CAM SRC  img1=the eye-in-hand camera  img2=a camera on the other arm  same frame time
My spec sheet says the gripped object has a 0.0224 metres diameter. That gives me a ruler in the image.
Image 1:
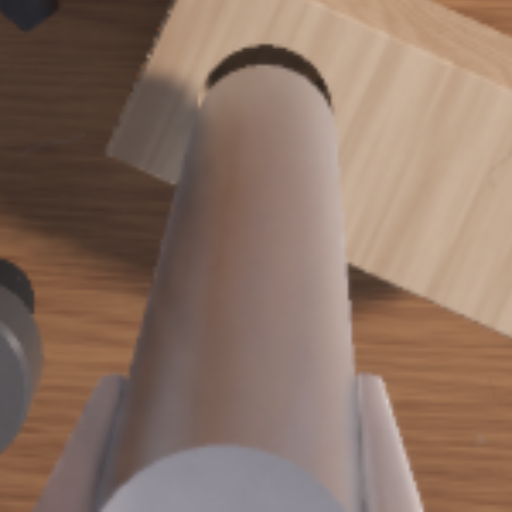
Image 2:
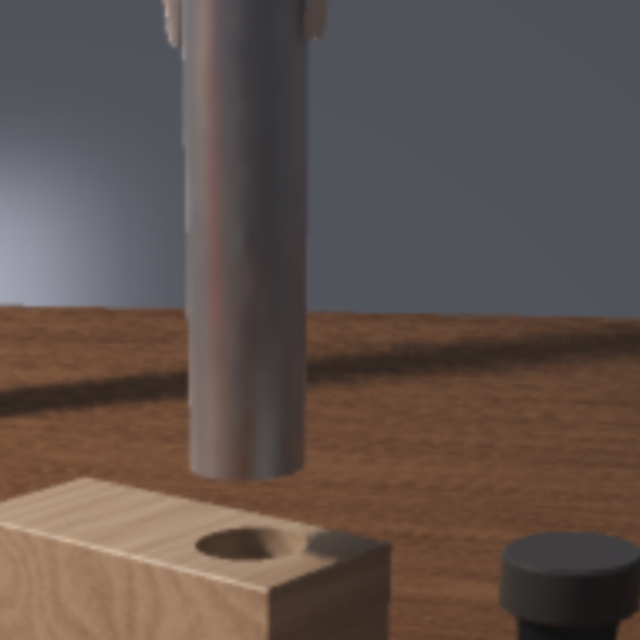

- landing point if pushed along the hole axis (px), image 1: [266, 105]

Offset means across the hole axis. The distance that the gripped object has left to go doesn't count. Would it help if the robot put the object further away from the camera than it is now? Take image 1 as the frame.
Yes

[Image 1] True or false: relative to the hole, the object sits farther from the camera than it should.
False
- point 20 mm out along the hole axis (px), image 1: [261, 154]

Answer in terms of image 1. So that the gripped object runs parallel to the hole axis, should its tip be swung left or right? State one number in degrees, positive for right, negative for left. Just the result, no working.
0
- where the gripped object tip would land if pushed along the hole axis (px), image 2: [248, 545]
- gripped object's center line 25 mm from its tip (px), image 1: [258, 198]
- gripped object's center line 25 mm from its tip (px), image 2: [247, 336]
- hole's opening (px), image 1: [264, 112]
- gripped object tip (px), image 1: [264, 137]
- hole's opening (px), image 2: [251, 543]
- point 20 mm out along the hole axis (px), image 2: [250, 445]
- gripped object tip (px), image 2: [247, 465]

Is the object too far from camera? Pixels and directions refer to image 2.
No

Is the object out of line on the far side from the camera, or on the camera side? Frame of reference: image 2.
On the camera side, 1.0 mm.
